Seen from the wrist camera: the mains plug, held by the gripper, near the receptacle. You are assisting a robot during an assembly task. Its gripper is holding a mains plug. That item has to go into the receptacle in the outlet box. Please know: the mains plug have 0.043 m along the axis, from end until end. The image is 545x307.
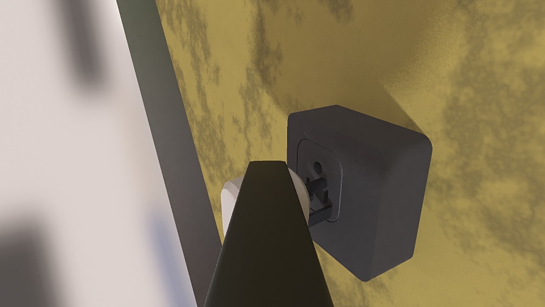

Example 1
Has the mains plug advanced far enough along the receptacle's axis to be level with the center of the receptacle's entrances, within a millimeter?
Yes
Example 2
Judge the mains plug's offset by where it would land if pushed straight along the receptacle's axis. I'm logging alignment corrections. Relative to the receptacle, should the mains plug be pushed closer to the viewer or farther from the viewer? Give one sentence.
It should be pushed farther from the viewer.
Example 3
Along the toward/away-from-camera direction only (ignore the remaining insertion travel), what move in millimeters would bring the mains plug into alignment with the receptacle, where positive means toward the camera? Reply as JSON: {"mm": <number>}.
{"mm": -2.2}
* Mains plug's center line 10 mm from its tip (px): (304, 201)
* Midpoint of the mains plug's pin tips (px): (323, 193)
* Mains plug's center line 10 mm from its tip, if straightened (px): (304, 199)
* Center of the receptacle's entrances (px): (317, 180)
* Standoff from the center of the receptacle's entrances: 0.8 mm
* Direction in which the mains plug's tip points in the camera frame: [0.84, -0.28, 0.46]
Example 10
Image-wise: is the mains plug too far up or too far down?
Too far down
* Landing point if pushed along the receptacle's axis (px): (324, 192)
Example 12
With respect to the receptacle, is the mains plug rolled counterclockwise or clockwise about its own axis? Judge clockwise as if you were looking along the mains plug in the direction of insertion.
Clockwise
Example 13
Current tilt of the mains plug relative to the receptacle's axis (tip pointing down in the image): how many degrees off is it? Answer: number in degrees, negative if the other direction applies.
-4
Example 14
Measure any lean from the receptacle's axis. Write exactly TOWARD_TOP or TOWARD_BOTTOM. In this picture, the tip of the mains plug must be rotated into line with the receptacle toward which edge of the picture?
TOWARD_BOTTOM
